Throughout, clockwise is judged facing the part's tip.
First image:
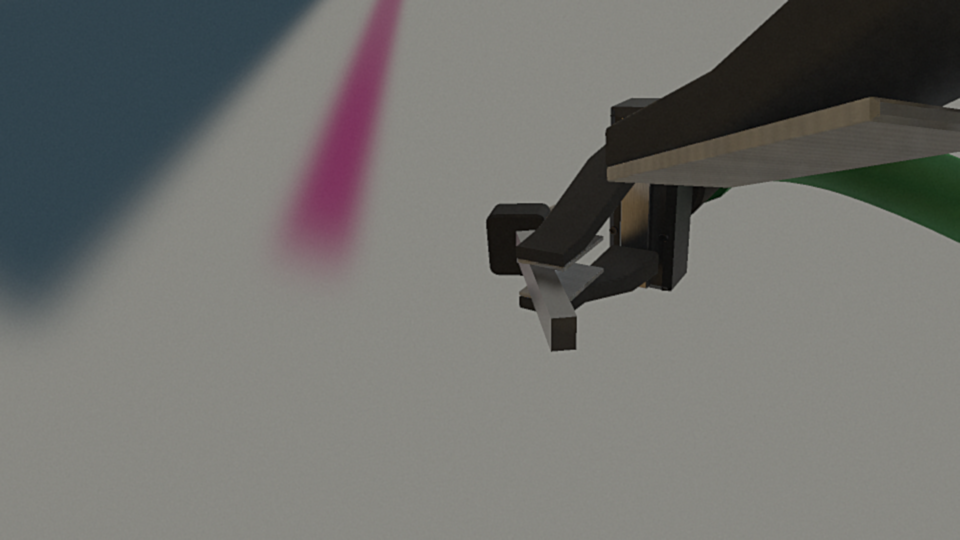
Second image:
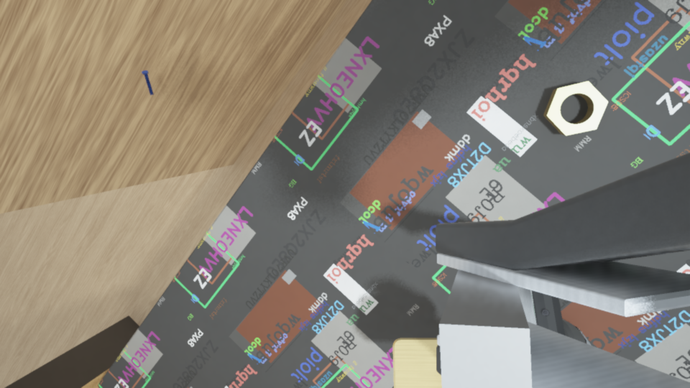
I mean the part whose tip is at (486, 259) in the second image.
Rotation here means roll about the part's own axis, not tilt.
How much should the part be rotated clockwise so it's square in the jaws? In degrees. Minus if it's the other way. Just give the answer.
-2
